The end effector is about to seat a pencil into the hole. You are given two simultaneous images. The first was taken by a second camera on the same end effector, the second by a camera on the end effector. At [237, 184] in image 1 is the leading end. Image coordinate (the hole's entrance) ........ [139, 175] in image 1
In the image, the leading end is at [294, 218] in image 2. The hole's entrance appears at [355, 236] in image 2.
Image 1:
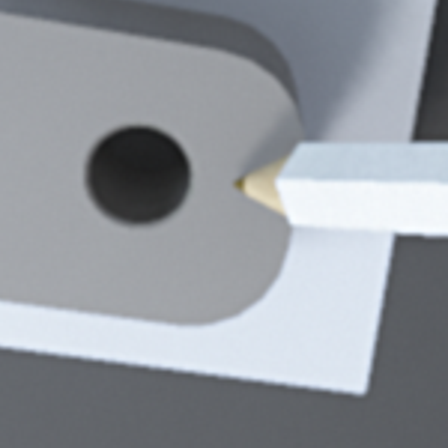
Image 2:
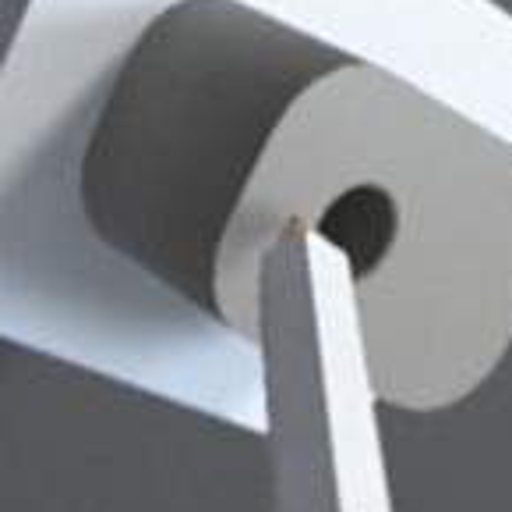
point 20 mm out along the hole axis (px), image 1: [129, 216]
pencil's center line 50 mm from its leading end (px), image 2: [318, 423]
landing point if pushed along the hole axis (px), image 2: [287, 214]
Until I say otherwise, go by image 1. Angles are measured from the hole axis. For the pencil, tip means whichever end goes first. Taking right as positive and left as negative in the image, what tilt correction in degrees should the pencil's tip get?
31°
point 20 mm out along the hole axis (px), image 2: [464, 300]
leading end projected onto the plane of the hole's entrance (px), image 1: [237, 181]
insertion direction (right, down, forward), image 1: [-0.18, -0.26, 0.95]
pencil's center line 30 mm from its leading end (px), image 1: [387, 188]
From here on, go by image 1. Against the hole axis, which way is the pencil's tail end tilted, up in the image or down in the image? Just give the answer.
up
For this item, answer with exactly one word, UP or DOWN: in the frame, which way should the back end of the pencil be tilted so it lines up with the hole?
DOWN
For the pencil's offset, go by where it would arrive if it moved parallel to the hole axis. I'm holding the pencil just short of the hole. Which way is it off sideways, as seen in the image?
Right.
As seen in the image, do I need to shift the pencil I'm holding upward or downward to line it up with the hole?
upward
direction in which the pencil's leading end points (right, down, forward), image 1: [-0.66, -0.05, 0.75]
